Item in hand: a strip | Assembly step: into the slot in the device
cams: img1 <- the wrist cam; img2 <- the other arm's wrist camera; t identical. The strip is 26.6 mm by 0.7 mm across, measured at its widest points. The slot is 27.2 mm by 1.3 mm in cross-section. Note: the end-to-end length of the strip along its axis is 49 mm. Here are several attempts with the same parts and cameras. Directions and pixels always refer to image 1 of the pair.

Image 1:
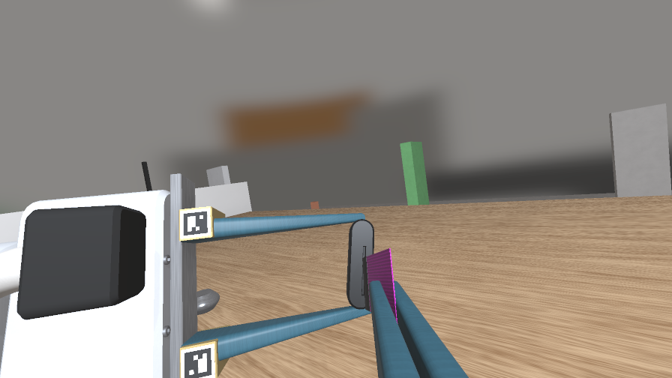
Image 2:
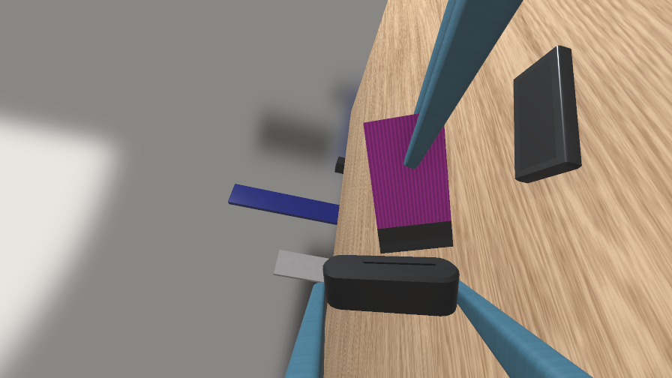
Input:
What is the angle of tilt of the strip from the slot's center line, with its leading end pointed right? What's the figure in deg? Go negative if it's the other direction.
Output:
-7
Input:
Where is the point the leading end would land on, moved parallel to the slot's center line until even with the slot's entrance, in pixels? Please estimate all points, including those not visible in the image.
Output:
[363, 281]

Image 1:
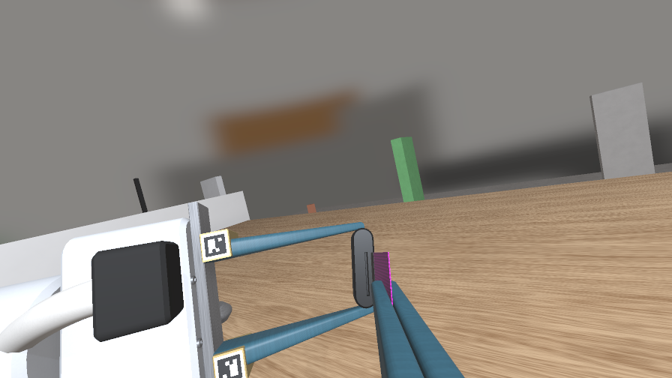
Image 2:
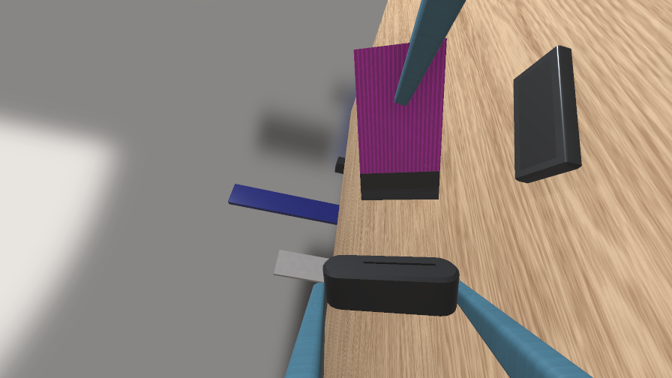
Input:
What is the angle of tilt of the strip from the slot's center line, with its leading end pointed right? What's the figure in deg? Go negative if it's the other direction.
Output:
0
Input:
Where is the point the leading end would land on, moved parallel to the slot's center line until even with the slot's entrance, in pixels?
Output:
[367, 273]

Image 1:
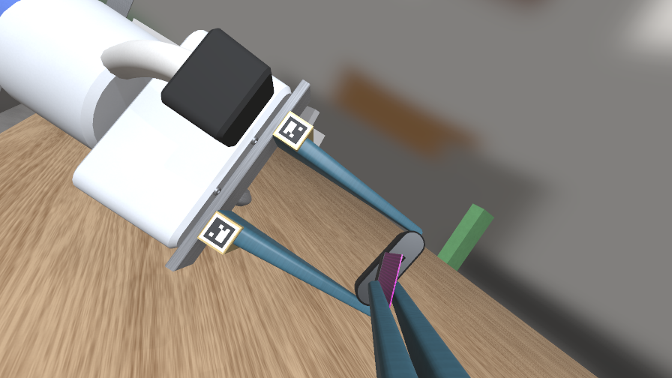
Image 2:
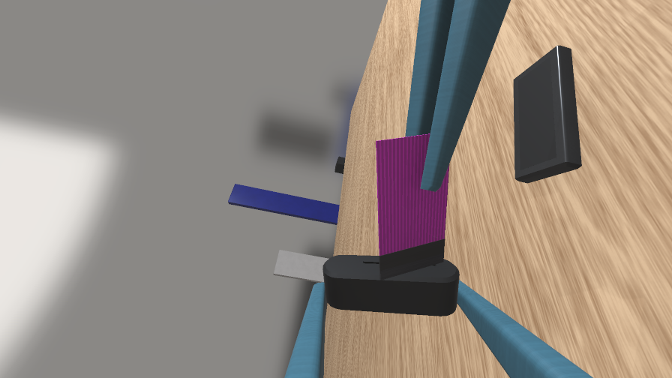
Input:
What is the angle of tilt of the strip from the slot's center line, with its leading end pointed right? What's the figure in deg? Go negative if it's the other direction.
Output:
0
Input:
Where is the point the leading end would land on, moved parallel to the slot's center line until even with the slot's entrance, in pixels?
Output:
[376, 275]

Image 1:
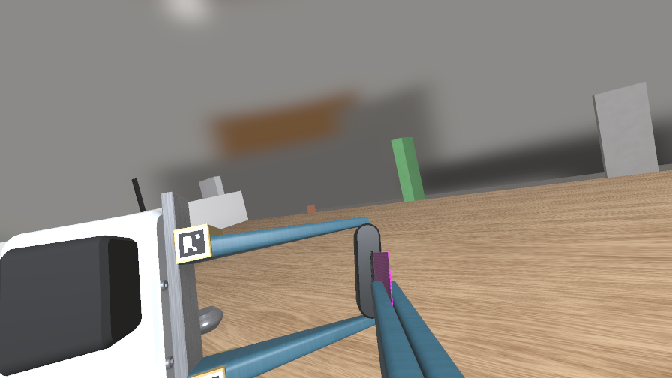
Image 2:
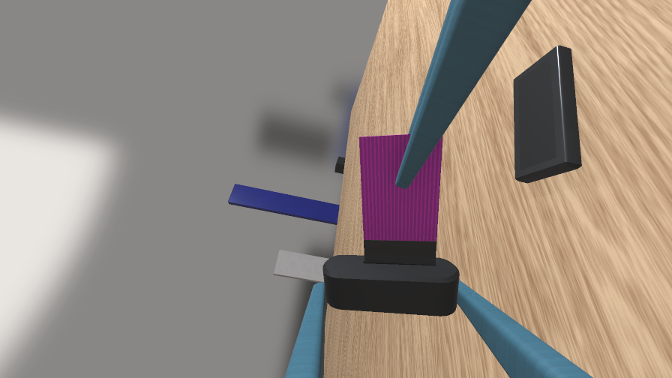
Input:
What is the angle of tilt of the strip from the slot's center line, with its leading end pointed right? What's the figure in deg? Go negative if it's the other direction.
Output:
0
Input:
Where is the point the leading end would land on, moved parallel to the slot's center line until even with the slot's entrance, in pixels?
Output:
[372, 277]

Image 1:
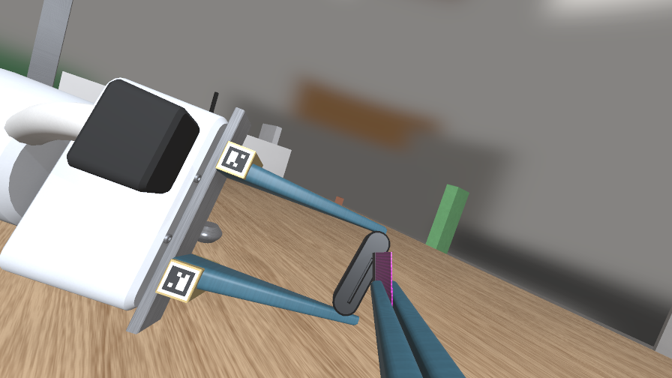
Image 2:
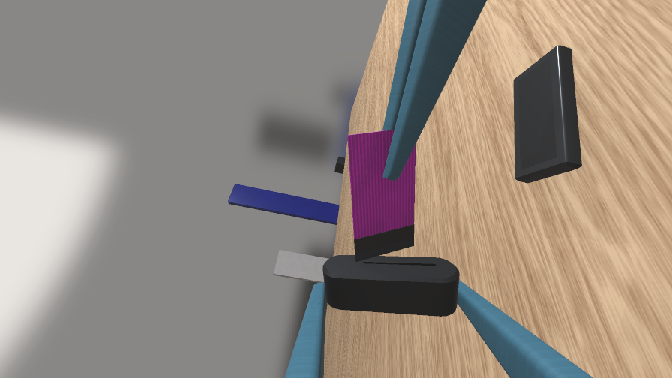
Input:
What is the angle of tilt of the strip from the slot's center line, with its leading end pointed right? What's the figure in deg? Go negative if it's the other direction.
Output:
0
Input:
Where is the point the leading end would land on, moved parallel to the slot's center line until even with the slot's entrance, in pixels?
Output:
[372, 277]

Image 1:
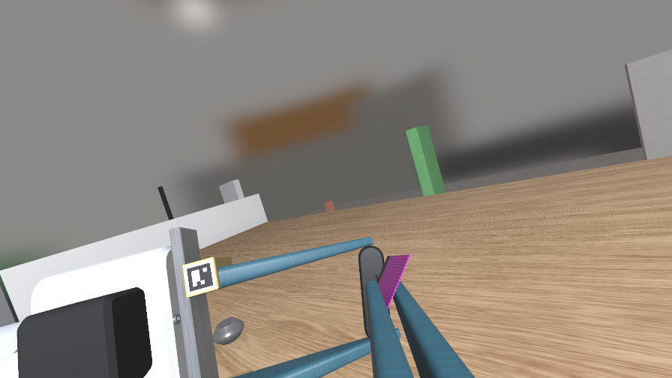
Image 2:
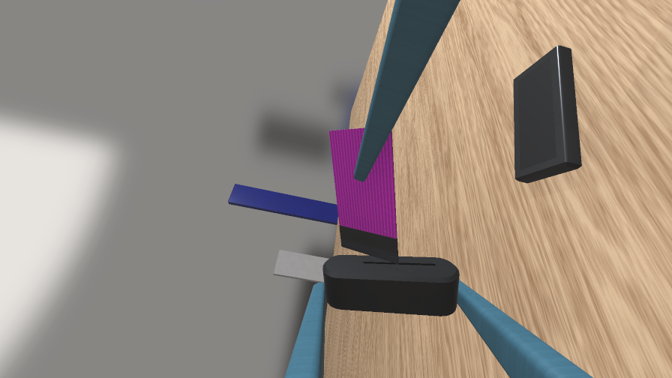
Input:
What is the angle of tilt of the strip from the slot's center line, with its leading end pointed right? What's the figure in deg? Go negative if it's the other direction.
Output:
-3
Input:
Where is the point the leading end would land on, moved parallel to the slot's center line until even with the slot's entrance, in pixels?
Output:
[378, 277]
